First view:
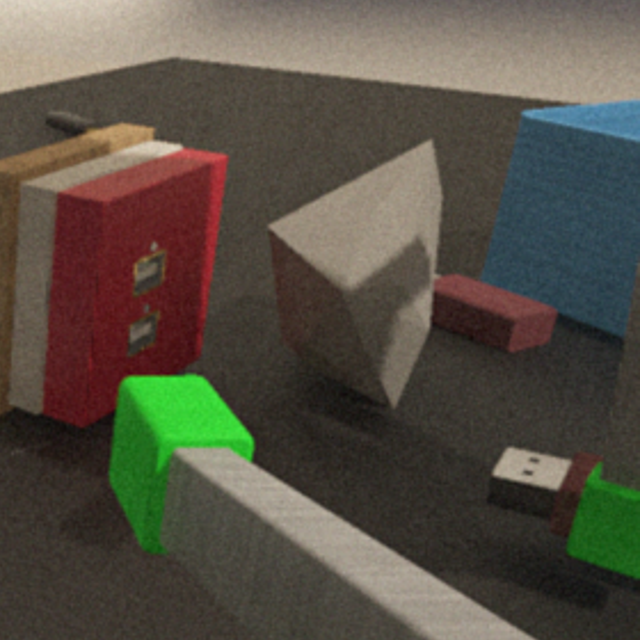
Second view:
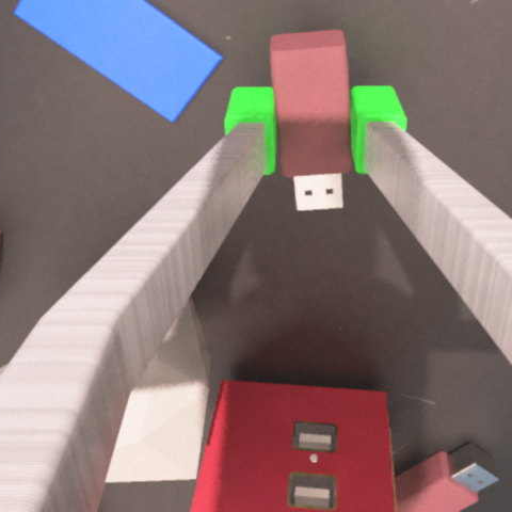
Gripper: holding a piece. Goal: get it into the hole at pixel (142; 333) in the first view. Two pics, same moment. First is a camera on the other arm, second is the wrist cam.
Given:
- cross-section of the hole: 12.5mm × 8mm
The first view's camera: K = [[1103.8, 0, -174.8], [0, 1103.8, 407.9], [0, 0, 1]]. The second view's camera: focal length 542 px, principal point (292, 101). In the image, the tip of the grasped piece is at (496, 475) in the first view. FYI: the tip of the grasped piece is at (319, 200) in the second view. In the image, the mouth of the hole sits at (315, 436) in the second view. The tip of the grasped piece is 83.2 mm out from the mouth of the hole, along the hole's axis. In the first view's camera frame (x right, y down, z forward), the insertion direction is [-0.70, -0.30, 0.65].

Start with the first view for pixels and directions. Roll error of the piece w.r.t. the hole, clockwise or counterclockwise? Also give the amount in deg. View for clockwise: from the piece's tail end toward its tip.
Counterclockwise, 5 deg
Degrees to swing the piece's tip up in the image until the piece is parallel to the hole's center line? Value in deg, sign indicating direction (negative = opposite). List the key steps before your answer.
Tip at (496, 475)
10 mm back along its center line: (552, 488)
If it were straight, that would be at (551, 492)
The difference has a component of 3.8 px up in the image
At about 5.04 px/mm, that's 3.8 / 5.04 = 0.8 mm
Its tail end leans asin(0.8 / 10) = 5° that way, so its tip points down in the image
Answer: 5
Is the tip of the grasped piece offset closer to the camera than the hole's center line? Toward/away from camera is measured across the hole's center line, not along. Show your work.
The first view: tip at (496, 475), hole at (142, 333)
The second view: tip at (319, 200), hole at (315, 436)
Let g be the gap along the axis, d the offset away from the first view's camera, and s the offset downward in the first view
s ≈ 7.9 mm
In the first view it looks 76.0 mm out along the axis: 0.9 g + 0.45 d - 0.01 s = 76.0
In the second view it looks 0.5 mm across the axis (right is positive): -0.89 d + 0.46 s = 0.5
Solving: g = 82.8 mm, d = 3.5 mm
Answer: No
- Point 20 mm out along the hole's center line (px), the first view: (216, 355)
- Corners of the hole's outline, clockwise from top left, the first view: (131, 326), (157, 312), (154, 341), (127, 355)
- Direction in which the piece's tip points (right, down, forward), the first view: [-0.75, -0.23, 0.62]
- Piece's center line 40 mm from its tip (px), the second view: (308, 61)
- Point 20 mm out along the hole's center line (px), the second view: (315, 393)
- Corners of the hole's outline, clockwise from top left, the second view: (296, 422), (335, 426), (334, 450), (294, 447)
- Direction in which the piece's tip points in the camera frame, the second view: [0.09, 0.89, 0.45]
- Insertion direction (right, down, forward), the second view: [0.01, 0.91, 0.42]
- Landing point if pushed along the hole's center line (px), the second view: (316, 410)
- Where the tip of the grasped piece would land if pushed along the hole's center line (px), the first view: (139, 365)
